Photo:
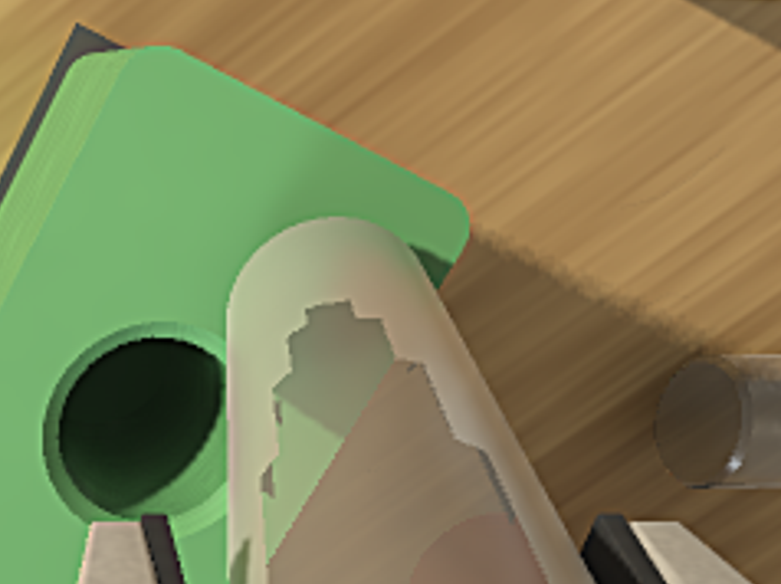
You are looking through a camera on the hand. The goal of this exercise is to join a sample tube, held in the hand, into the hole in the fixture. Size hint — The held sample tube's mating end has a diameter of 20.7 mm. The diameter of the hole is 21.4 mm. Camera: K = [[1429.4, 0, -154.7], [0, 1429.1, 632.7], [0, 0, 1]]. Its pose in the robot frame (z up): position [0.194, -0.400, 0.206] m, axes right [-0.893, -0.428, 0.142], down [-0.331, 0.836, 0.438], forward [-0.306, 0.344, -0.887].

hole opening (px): [155, 435]
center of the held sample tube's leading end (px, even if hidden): [326, 314]
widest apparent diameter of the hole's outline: 195 px
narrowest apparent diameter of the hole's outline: 180 px
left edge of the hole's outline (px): [60, 434]
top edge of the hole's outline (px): [162, 340]
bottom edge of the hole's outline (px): [147, 525]
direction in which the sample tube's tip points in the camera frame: [0.23, -0.45, 0.87]
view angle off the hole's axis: 16.4°
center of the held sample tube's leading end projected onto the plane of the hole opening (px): [318, 309]
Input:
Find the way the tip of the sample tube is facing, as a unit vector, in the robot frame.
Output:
[-0.32, -0.17, -0.93]
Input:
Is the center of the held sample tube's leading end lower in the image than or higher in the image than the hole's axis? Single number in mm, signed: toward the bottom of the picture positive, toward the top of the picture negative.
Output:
-14.1
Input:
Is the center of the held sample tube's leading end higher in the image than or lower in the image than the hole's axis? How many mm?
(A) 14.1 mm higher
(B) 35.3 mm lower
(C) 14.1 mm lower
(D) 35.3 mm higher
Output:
A
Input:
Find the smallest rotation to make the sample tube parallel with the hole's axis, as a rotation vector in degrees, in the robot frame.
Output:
[10, -7, -2]
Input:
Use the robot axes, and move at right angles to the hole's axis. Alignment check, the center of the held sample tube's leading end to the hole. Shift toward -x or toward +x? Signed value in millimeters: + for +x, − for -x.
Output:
8.7
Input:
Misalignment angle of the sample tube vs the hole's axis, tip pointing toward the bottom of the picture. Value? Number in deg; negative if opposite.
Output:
-5.8
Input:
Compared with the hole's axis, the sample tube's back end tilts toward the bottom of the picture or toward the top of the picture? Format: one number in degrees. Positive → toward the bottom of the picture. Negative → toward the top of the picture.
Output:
5.8
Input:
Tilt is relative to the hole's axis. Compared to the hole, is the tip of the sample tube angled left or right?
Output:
Right.
